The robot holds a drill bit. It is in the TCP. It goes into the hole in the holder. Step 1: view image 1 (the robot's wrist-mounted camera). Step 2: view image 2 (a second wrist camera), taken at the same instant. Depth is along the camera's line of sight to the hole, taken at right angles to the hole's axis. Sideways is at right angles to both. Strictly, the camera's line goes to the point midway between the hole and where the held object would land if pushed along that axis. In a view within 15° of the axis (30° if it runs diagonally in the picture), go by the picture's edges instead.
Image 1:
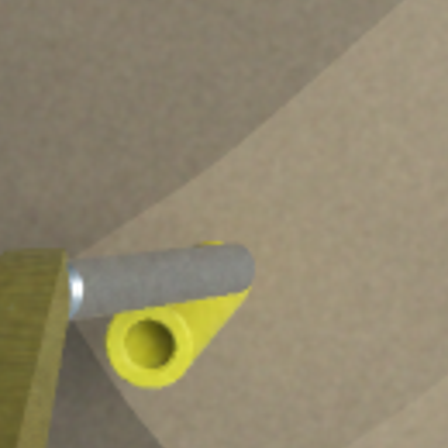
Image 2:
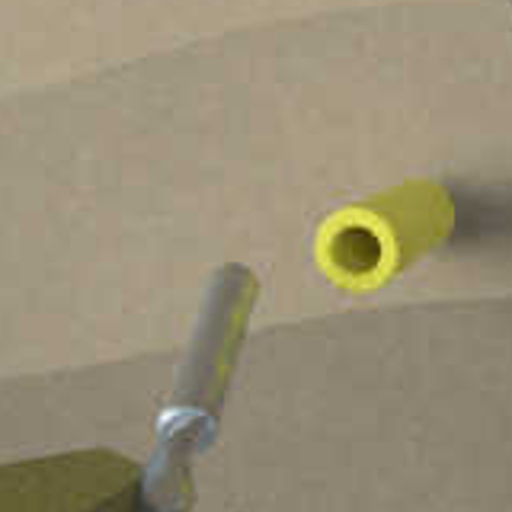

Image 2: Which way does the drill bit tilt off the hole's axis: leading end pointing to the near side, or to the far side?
far side
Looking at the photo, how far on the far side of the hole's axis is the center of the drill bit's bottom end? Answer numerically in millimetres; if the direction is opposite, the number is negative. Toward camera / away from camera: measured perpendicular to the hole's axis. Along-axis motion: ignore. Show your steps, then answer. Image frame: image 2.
Image 2: leading end at [234, 281], hole at [356, 251]
Image 1: leading end at [236, 268], hole at [147, 345]
Let g be the gap along the axis, d the offset away from image 2's camera, and s the offset downward in image 2
s ≈ -3.9 mm
In image 2 it looks 14.8 mm out along the axis: 0.34 g + 0.94 d + 0.03 s = 14.8
In image 1 it looks -13.1 mm out along the axis: 0.42 g - 0.89 d + 0.16 s = -13.1
Solving: g = 2.2 mm, d = 15.1 mm
=> 15.1
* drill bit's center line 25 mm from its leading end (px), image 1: [101, 285]
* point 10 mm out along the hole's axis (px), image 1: [120, 373]
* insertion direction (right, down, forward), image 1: [0.10, -0.07, 0.99]
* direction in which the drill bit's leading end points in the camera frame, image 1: [0.41, 0.10, 0.90]
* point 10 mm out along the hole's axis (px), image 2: [331, 266]
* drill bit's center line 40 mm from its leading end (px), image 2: [170, 482]
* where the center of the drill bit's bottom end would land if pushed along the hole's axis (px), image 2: [241, 278]
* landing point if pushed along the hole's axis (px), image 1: [240, 263]
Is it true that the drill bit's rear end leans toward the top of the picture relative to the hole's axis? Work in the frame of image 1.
yes
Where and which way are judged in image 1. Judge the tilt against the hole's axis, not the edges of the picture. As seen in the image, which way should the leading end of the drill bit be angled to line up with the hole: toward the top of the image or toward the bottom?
top
